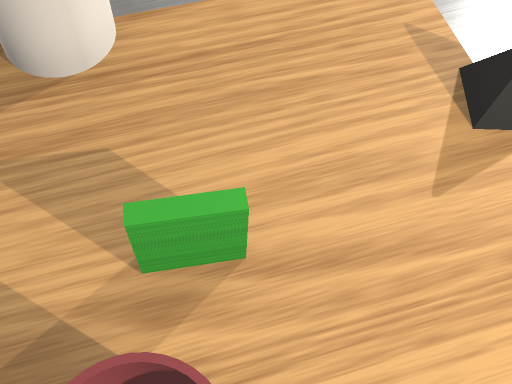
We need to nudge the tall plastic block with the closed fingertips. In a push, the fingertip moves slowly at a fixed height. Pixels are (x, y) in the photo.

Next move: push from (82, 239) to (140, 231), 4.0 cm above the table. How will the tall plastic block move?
It slides along with almost no turn.
